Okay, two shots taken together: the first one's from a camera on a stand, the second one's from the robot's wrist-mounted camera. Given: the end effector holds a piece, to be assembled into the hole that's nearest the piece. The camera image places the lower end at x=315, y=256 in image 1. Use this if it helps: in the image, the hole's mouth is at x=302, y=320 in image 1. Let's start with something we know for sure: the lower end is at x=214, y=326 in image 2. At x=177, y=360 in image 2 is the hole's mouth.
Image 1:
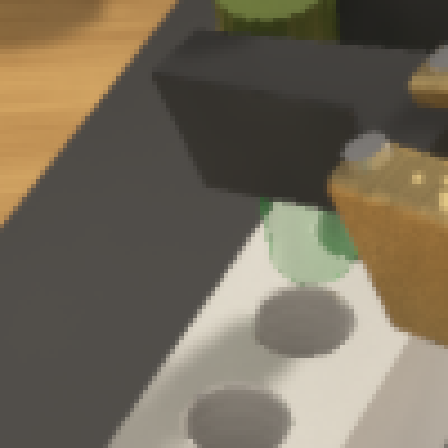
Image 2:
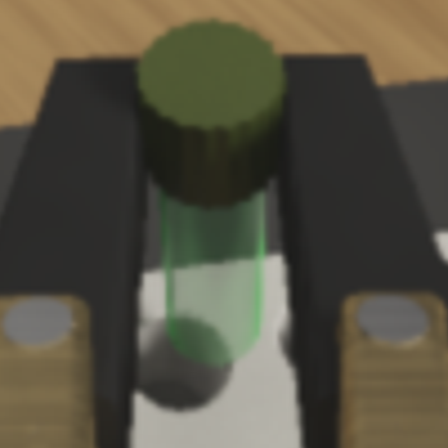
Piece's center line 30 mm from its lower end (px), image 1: x=285, y=69
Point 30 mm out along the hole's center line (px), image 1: x=305, y=131
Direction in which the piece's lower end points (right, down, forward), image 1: [0.05, 0.66, 0.75]
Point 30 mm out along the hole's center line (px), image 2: x=201, y=229
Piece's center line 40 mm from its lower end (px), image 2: x=210, y=95
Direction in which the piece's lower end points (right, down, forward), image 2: [0.03, 0.72, 0.69]
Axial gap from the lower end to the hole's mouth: 0.0075 m
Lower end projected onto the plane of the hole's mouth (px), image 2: x=208, y=355
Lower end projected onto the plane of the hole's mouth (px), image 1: x=314, y=301

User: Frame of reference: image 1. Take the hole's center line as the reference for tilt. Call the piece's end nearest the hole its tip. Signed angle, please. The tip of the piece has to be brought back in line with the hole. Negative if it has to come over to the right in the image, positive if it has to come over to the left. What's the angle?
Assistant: 7°

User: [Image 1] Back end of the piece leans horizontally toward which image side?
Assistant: Left

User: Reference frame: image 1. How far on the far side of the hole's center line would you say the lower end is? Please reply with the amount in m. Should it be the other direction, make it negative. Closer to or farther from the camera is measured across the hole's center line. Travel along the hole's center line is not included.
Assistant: +0.0034

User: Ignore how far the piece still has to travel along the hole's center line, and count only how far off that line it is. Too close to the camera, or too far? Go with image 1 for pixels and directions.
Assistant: Too far.

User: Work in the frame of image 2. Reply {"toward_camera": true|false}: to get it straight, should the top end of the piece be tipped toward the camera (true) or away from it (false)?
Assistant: {"toward_camera": true}

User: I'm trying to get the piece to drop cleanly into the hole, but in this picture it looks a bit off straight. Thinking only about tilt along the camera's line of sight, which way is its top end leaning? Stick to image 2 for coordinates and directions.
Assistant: Away from the camera

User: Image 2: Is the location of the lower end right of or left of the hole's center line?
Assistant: Right

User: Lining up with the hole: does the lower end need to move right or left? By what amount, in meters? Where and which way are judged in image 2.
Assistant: Left, 0.0034 m
